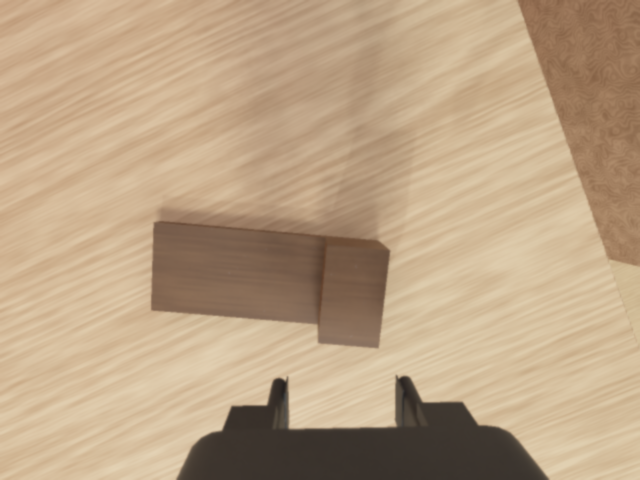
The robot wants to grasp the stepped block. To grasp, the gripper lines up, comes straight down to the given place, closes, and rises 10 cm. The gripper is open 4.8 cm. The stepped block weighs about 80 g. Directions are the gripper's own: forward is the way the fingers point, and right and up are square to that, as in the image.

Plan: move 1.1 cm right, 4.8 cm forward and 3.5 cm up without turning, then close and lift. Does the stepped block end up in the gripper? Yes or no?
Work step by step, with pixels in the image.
Open fingertips: [313, 293] and [397, 291]
Their height above the table: 3.2 cm
Way in: clear.
The fingers overlap it by 0.7 cm from their tips.
Width at the pads: 3.6 cm
Once gripped, the pads press on it head-on.
Weight: about 80 g
Center of mass: [300, 281], 3.1 cm horizontally from the middle of where it's gripped
The pads can hold that.
Answer: Yes

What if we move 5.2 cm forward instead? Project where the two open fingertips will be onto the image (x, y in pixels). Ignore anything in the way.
[295, 349] and [376, 348]

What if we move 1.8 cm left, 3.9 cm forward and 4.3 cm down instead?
[264, 431] and [348, 430]

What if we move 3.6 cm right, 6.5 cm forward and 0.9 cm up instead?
[354, 325] and [431, 324]

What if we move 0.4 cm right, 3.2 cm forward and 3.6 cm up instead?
[299, 300] and [390, 299]

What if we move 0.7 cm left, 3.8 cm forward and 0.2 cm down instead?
[281, 363] and [367, 362]

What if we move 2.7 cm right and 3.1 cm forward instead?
[344, 366] and [434, 364]

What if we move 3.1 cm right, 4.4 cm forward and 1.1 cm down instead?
[350, 372] and [433, 371]
